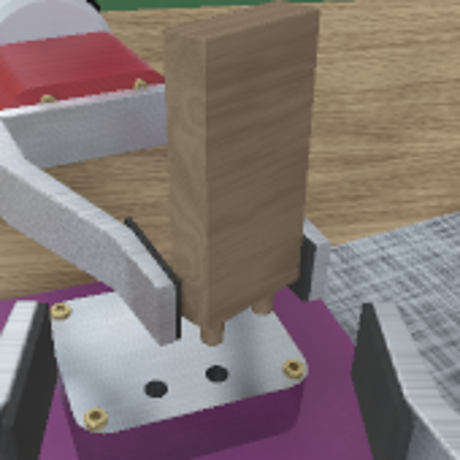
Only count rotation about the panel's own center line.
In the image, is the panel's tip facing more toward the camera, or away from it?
away
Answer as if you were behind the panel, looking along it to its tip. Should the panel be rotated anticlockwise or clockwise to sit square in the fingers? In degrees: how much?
clockwise, 18°
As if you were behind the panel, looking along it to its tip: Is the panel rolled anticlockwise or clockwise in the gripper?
anticlockwise
